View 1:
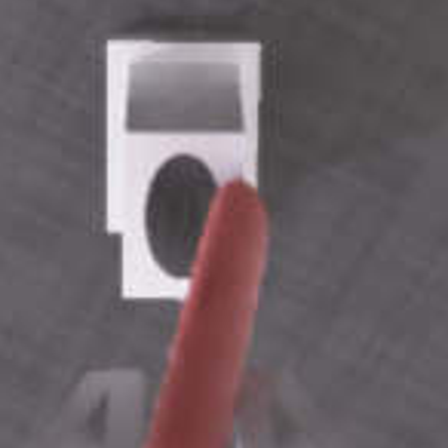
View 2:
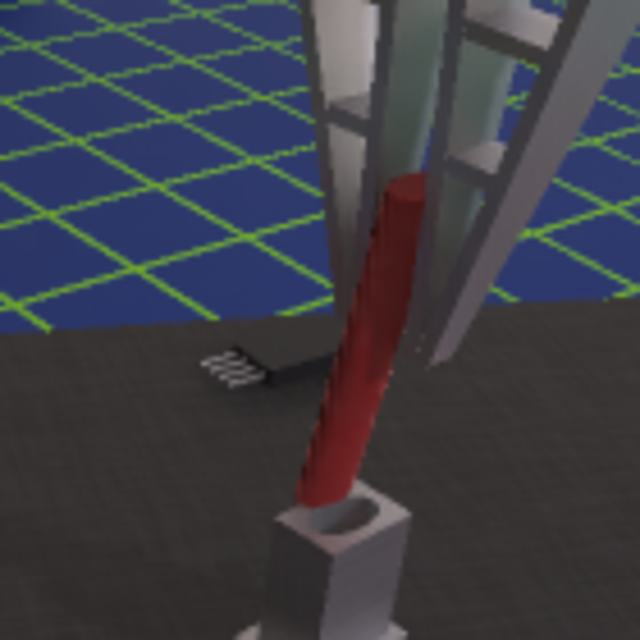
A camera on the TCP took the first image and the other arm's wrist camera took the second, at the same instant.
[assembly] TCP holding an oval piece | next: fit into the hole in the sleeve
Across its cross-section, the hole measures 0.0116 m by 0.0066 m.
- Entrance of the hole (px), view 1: x=183, y=217
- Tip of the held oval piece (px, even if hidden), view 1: x=238, y=231
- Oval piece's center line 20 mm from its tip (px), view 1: x=212, y=341
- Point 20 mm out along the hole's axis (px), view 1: x=183, y=318
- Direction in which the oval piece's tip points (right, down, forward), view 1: [0.10, -0.36, 0.93]
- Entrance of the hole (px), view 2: x=343, y=515
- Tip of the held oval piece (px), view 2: x=323, y=492
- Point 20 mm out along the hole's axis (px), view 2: x=366, y=378
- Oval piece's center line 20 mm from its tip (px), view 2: x=363, y=365
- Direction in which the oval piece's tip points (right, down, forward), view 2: [-0.17, 0.77, 0.61]
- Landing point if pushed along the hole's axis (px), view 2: x=322, y=495
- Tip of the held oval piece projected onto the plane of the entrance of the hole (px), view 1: x=237, y=229
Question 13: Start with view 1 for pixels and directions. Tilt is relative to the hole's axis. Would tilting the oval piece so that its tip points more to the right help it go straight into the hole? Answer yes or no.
no
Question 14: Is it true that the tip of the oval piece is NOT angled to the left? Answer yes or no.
yes
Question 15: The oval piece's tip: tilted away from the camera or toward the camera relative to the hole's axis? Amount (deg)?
2° toward
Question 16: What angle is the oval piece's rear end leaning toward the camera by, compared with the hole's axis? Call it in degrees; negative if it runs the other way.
-2
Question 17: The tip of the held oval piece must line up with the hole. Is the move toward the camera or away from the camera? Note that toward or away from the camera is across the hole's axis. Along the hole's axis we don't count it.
Toward
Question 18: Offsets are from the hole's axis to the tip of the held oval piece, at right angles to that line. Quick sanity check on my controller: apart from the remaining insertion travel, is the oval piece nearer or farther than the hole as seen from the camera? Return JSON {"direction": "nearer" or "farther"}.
{"direction": "farther"}
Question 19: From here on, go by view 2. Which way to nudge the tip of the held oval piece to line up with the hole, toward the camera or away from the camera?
Toward
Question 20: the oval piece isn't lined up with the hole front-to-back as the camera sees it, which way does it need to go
forward, toward the camera
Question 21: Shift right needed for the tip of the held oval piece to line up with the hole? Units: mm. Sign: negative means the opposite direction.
+3.1
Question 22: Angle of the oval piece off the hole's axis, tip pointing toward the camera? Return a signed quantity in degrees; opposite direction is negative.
-3
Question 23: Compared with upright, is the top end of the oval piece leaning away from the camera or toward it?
toward
